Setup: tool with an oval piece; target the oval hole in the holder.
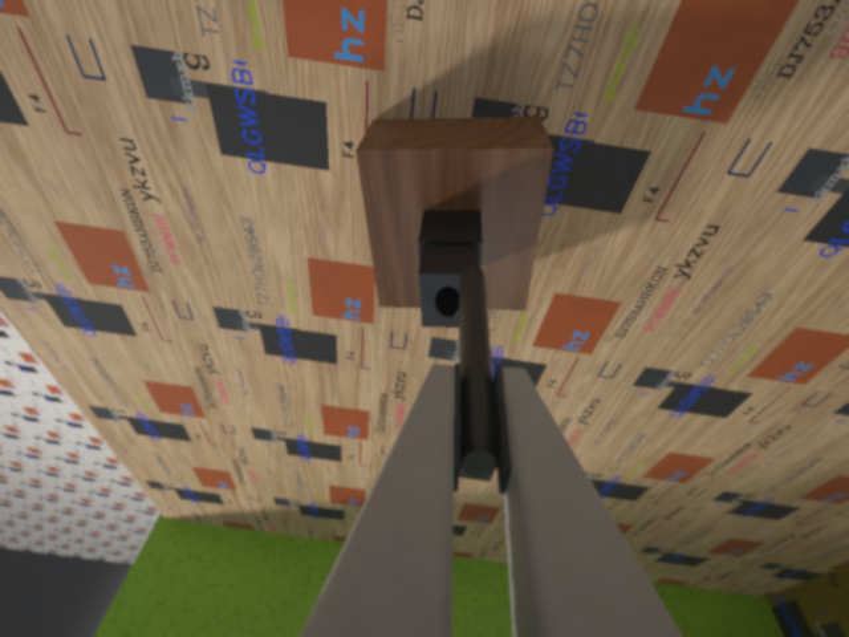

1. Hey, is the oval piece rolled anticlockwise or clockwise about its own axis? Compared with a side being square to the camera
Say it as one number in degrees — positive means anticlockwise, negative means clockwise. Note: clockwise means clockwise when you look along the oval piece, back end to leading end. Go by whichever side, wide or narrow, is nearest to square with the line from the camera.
-6

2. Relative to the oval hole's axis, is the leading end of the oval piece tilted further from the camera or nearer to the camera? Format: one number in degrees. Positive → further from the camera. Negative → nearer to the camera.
0

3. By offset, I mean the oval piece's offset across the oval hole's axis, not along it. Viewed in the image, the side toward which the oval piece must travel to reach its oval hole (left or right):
Left

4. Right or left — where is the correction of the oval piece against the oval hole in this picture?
Left

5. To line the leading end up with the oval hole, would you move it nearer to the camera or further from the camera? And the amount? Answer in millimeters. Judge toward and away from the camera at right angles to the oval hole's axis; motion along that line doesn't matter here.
14.1 mm further

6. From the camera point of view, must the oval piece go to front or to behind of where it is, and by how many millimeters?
To behind, 14.1 mm

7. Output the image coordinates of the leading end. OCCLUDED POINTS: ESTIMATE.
(472, 280)

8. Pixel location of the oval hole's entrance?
(448, 302)

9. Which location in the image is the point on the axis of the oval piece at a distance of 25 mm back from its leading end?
(473, 323)

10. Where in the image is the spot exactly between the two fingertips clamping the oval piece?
(476, 376)

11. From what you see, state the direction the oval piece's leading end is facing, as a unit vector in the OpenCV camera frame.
[0.06, -0.67, 0.74]

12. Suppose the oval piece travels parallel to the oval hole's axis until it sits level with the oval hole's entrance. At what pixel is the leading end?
(472, 276)

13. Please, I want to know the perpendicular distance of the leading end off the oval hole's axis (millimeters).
17.1
